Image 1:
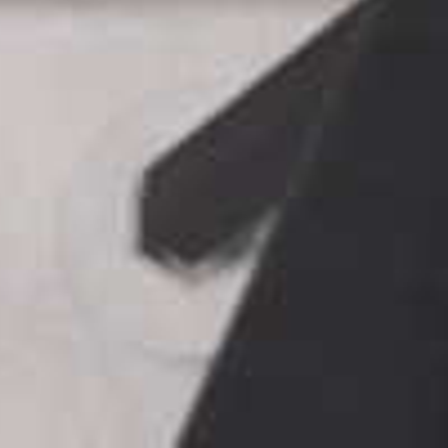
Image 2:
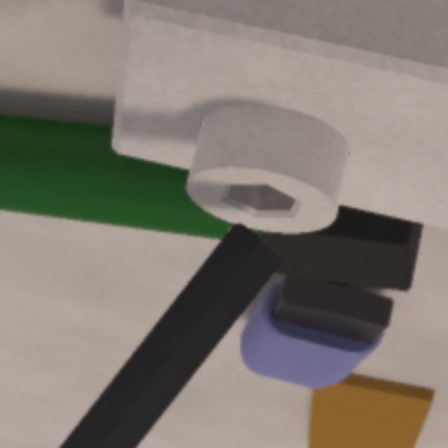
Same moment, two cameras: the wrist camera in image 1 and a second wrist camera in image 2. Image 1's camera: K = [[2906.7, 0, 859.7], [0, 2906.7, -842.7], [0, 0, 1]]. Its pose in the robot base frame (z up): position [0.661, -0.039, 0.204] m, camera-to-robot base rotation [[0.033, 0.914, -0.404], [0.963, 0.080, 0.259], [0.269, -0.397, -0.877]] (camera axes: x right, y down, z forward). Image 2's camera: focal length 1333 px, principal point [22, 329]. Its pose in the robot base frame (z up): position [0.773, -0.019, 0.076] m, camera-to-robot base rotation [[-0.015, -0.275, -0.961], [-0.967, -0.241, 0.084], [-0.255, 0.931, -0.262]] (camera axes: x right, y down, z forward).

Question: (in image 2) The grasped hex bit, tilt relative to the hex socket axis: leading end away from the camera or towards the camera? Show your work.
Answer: If it were straight, the grasped hex bit would be seen about 69° from end-on
It's seen about 85° from end-on
Its rear end leans 85 - 69 = 16° away from the camera, so its leading end points towards the camera
=> Towards
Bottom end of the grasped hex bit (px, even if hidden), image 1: [188, 209]
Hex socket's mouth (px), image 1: [198, 215]
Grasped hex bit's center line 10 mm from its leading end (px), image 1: [278, 140]
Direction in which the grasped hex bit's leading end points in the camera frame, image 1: [-0.62, 0.57, 0.54]
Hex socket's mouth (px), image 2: [260, 201]
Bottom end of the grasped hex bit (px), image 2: [260, 239]
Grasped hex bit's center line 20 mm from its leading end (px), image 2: [136, 398]
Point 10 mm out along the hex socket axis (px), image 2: [239, 294]
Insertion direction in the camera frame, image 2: [0.25, -0.93, 0.26]
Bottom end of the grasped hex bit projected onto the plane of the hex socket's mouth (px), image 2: [268, 203]
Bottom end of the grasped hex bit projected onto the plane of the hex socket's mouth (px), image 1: [183, 215]
